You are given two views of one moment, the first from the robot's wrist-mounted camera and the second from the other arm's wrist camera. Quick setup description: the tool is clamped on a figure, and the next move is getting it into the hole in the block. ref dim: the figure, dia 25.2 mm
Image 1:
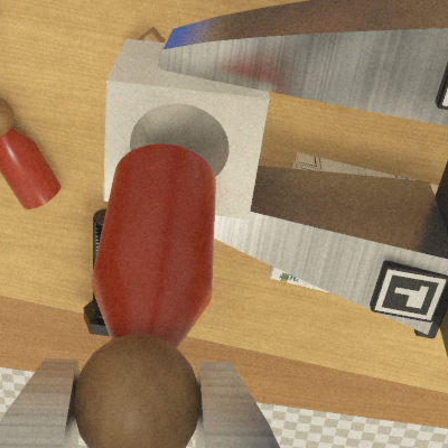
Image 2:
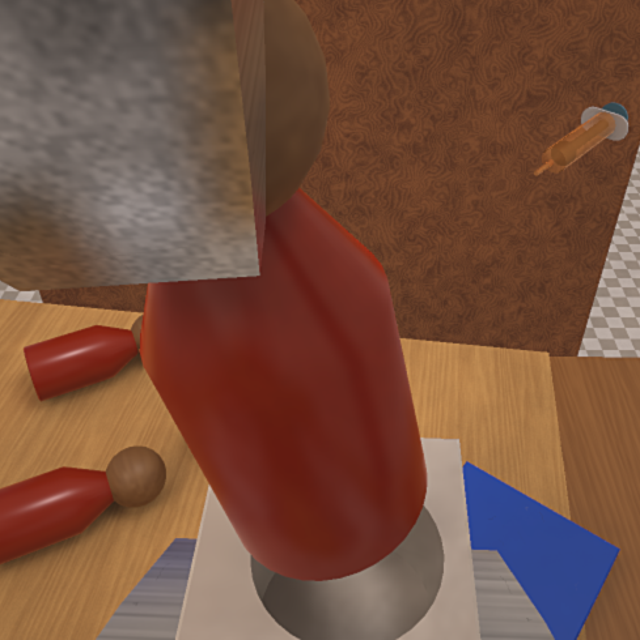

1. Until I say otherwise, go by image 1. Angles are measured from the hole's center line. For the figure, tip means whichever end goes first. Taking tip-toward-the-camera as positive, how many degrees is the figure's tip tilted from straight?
11.2 degrees
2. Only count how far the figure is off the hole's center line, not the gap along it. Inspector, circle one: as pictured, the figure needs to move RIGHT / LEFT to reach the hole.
Right
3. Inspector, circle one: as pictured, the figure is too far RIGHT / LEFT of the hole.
Left
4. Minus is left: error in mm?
-1.9 mm
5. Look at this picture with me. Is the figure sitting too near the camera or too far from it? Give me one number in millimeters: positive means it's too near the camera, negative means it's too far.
-2.8 mm
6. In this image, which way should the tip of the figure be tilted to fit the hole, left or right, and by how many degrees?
Right, 3.2 degrees
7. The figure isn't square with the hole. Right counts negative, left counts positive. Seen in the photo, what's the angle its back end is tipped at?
-3.2°
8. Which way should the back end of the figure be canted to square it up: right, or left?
It should be canted left.
